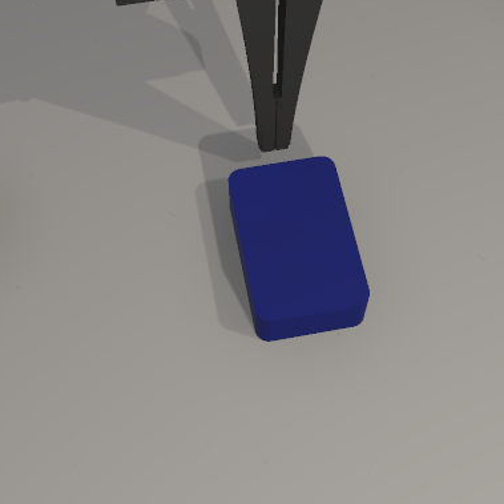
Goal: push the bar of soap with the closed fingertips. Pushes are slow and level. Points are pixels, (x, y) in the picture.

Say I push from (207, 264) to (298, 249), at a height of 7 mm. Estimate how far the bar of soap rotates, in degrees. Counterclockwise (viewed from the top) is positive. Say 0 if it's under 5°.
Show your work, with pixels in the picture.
In the picture, it goes mostly right.
The center of mass is at (295, 246). Projected to the push's height, it's at (295, 251).
The push's line passes through the center of mass.
Pushing right, through the center of mass, slides it with almost no turn.
Answer: 0
